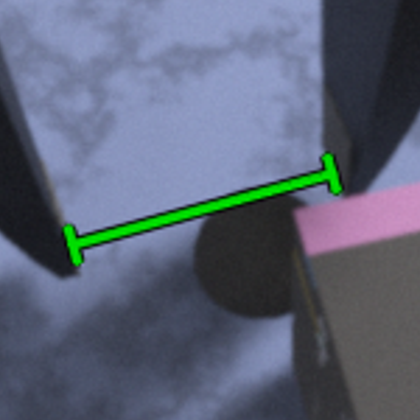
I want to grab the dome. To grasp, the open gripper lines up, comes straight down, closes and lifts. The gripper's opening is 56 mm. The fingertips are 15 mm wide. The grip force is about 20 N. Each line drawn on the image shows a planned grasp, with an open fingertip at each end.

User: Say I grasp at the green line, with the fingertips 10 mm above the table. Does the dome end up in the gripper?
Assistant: No
